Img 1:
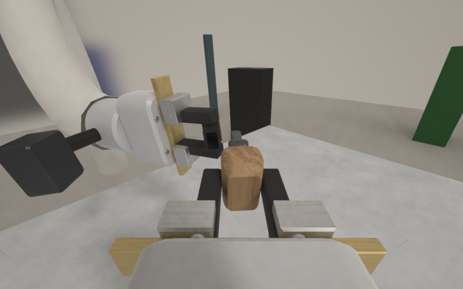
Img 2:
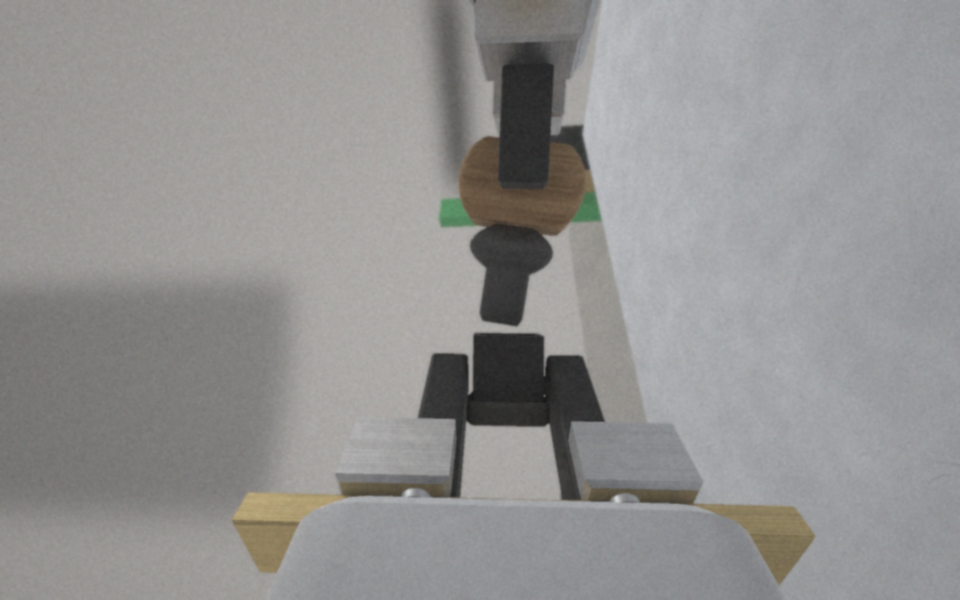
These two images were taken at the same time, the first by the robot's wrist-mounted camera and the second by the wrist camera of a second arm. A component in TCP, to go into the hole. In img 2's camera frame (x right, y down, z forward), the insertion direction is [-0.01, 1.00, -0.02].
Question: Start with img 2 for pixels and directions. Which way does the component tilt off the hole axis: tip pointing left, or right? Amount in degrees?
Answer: 8° left

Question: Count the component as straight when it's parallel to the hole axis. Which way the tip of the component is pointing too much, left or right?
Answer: It points too much to the left.

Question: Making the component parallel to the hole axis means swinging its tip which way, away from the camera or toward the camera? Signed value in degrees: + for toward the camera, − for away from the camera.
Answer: +3

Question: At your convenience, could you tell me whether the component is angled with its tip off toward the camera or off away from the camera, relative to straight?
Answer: Away

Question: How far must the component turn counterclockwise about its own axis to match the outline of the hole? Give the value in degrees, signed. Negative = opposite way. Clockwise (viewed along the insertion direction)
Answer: +5

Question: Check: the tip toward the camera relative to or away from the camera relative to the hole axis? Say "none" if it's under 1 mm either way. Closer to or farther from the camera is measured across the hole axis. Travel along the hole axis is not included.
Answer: Away

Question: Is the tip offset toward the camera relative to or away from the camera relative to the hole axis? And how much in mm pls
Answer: 18.8 mm away

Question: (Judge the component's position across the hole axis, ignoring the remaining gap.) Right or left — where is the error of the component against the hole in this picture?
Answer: Left
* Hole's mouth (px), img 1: x=212, y=140
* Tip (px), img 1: x=235, y=137
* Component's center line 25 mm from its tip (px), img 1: x=238, y=157
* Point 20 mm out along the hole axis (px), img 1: x=212, y=153
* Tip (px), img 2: x=500, y=323
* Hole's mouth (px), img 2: x=507, y=334
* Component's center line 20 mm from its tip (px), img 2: x=509, y=264
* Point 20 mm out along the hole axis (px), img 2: x=508, y=264
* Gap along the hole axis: 2.3 mm
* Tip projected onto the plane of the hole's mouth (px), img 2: x=500, y=330
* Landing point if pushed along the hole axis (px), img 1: x=234, y=135

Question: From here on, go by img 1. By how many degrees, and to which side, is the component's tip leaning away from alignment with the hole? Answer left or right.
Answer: 3 degrees, right

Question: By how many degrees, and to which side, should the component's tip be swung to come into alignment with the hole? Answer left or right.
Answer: 3 degrees, left

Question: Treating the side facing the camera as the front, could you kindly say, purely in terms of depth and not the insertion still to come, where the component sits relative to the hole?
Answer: In front of it

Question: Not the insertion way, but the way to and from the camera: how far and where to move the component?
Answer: 1.4 mm farther from the camera

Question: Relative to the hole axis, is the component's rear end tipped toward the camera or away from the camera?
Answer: Away

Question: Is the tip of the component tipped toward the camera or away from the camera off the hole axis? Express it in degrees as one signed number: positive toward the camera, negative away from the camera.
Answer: +8
